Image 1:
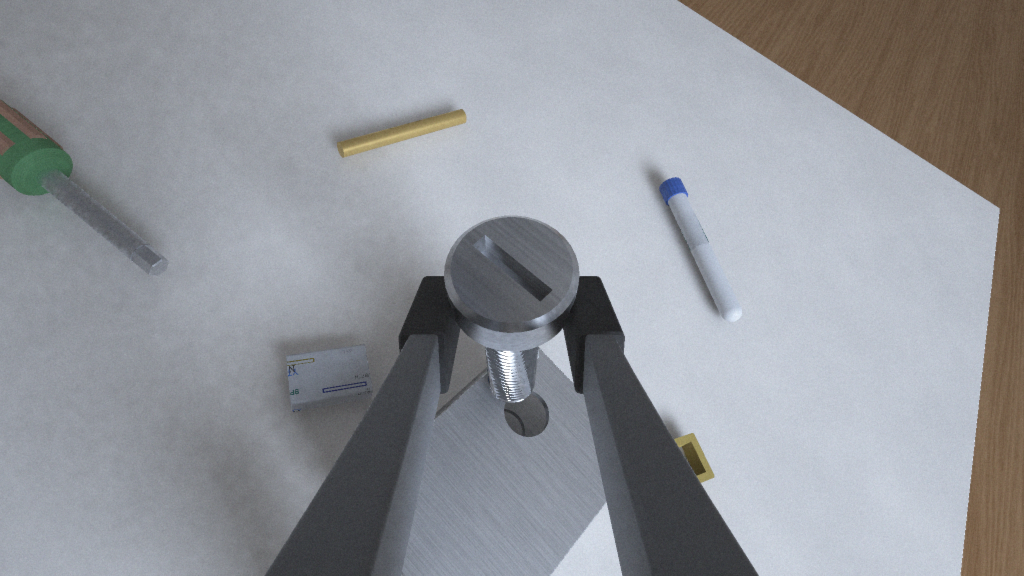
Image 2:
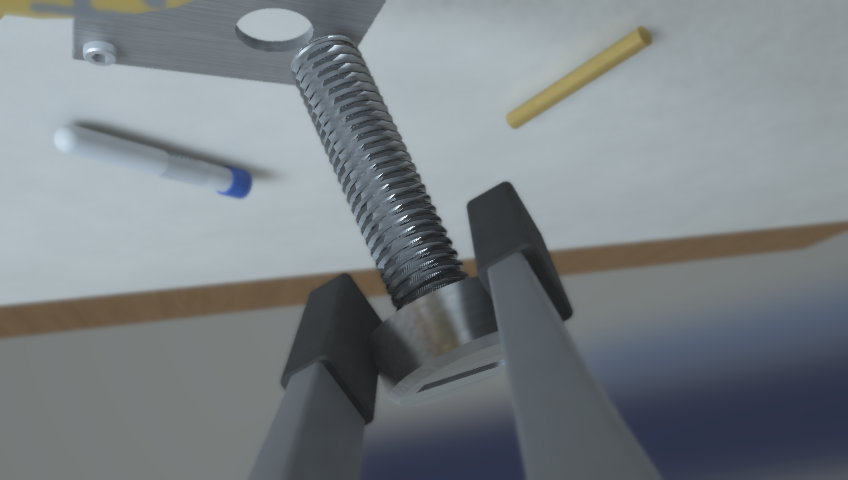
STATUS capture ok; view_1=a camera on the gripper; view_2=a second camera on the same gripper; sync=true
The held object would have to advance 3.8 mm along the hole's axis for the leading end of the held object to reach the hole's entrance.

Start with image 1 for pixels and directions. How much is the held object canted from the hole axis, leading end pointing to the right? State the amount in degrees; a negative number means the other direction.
18
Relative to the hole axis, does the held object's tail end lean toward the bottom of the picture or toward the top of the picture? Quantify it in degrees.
0°
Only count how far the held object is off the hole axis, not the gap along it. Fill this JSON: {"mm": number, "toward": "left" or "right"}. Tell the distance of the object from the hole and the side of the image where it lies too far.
{"mm": 7, "toward": "left"}
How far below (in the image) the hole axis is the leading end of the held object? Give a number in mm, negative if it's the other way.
-9
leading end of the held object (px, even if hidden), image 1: (511, 381)
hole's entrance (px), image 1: (526, 412)
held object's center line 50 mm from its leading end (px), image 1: (511, 317)
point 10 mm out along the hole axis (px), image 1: (537, 404)
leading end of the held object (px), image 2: (324, 59)
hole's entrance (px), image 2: (274, 31)
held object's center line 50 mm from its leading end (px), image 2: (413, 251)
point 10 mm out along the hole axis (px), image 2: (276, 72)
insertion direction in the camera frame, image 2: [-0.10, -0.95, 0.30]
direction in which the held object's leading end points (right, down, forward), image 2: [-0.40, -0.84, 0.37]
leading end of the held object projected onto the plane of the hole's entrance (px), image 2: (322, 43)
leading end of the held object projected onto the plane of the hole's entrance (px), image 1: (508, 384)
